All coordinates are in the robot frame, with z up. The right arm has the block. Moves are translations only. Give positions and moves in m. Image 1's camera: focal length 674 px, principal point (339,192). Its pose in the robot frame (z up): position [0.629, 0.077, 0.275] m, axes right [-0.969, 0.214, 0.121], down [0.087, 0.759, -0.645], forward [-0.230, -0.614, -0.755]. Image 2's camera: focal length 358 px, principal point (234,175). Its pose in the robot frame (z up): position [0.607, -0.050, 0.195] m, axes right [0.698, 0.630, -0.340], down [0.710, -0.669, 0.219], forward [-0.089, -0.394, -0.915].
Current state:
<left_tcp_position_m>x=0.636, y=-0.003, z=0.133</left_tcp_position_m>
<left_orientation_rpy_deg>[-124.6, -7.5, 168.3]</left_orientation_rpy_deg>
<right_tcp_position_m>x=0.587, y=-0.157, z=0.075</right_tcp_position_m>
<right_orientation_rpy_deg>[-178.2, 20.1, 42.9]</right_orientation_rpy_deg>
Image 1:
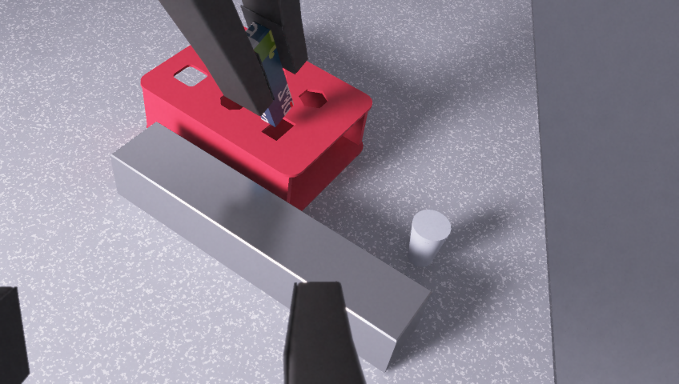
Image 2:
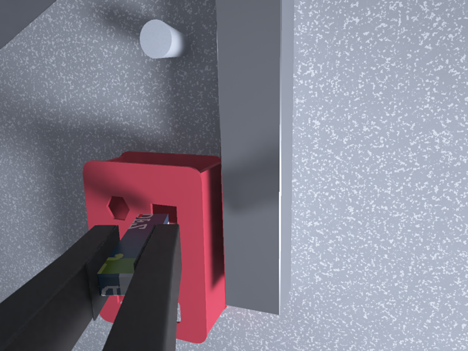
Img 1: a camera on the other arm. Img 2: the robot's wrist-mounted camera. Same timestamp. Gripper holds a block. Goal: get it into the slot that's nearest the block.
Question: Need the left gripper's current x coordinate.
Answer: 0.636 m
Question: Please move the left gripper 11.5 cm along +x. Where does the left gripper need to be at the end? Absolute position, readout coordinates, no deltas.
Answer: x=0.751, y=-0.003, z=0.133
